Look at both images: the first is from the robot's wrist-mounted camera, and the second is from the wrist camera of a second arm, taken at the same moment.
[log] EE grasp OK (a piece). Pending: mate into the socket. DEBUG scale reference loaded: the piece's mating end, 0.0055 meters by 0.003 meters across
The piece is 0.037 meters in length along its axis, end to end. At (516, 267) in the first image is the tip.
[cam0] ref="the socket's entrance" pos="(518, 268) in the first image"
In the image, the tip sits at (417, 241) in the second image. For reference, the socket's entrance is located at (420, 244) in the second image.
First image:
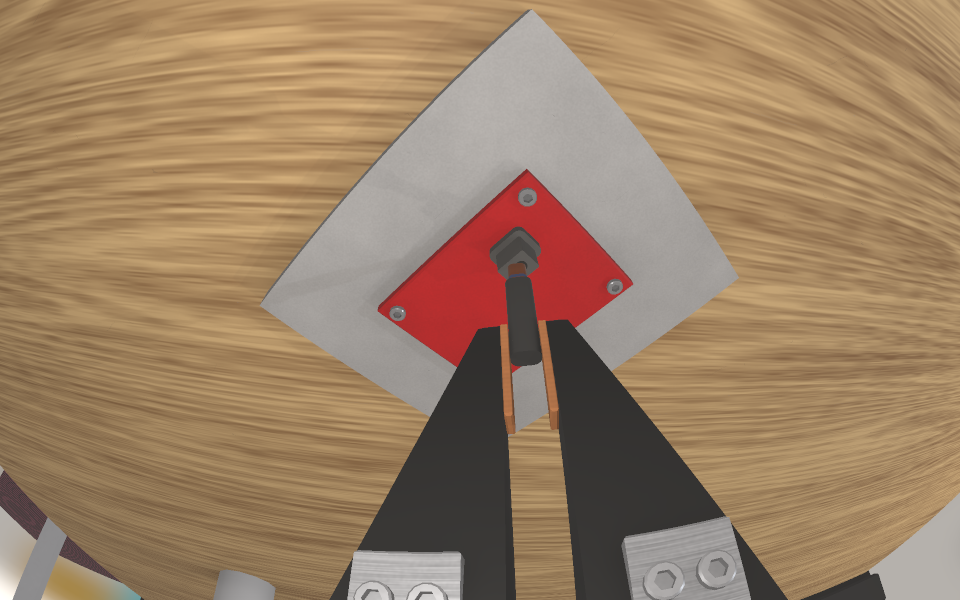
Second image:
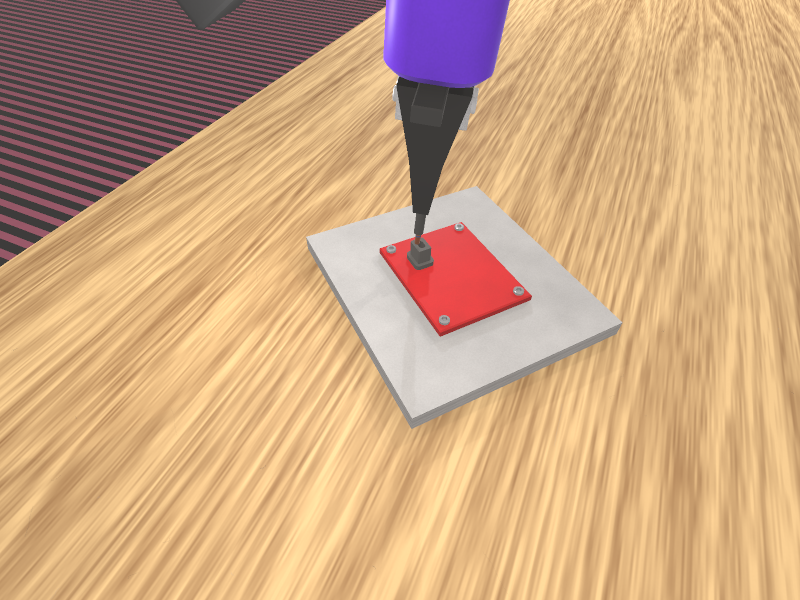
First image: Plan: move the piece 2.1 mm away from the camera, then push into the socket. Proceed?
No. Swing the piece's rear end 2° right and 4° toward the camera, pivoting on its tip. Twist it 37° counterclockwise, as seen from its rear end. Then make that move, and push it straight in.
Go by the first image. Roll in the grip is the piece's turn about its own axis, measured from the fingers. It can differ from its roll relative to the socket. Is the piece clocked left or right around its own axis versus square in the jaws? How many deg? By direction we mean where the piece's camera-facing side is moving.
0°
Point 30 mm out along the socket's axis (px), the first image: (530, 330)
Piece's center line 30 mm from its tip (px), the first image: (524, 337)
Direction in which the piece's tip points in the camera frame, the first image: [0.01, -0.63, 0.78]
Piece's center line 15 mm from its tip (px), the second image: (420, 221)
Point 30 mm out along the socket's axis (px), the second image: (423, 200)
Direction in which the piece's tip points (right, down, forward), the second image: [-0.08, 0.64, 0.76]
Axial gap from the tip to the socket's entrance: 2.4 mm
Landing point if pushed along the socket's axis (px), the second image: (417, 244)
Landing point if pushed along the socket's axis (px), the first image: (515, 263)
